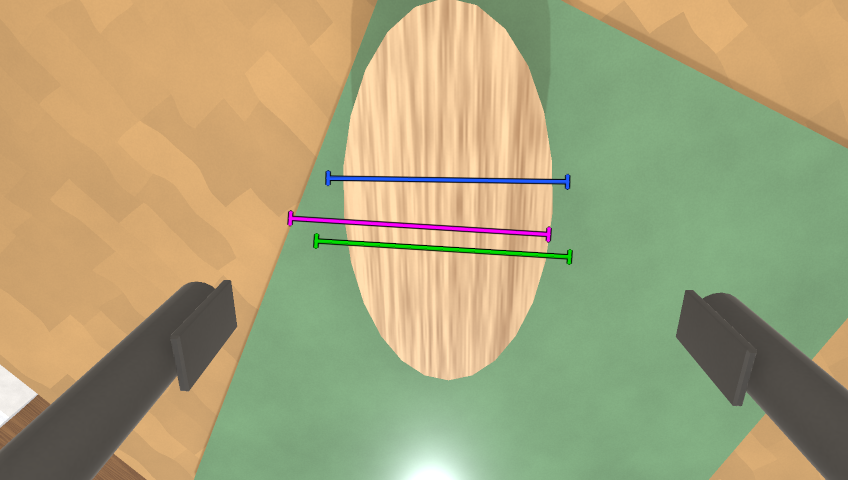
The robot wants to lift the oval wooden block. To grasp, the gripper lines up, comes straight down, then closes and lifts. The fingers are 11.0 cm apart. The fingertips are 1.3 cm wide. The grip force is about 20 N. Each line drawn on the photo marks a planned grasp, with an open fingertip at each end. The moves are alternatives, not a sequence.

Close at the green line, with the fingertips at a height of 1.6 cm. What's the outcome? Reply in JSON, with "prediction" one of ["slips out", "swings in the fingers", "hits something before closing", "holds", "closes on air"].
{"prediction": "holds"}

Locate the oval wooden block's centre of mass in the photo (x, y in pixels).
[446, 202]

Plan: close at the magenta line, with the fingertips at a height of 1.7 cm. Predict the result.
It's held firmly, and lifts cleanly.
